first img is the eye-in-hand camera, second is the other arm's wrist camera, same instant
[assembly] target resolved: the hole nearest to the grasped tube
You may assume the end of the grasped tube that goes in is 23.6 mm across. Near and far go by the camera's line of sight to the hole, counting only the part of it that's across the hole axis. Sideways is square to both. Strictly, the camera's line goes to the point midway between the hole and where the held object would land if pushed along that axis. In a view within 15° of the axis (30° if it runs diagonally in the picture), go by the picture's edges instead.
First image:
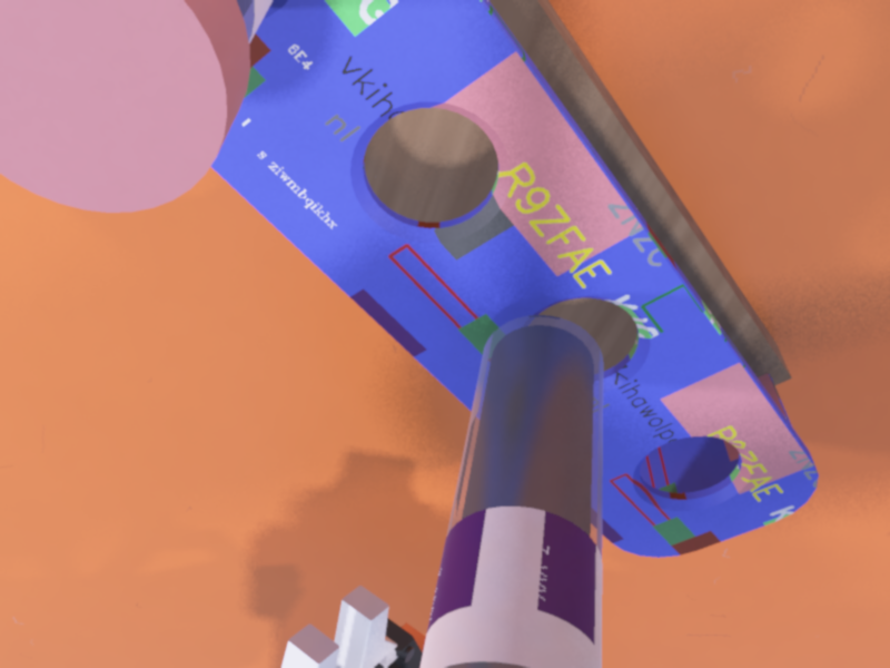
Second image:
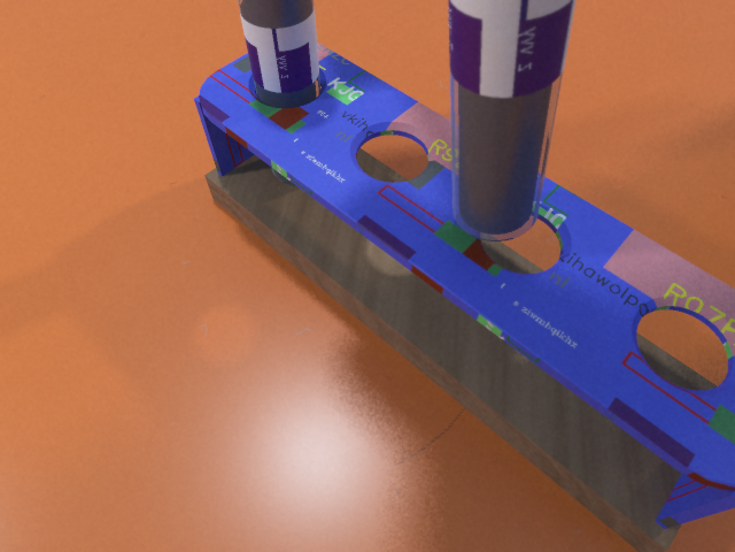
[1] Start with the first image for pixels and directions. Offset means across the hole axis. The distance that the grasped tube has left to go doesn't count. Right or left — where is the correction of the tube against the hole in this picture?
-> Right
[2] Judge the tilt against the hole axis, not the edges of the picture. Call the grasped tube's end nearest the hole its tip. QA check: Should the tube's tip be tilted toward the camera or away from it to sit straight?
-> The tip should be tilted 5° toward the camera.
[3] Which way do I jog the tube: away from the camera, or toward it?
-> away
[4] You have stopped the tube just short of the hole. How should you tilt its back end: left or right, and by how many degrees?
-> Right, 7°
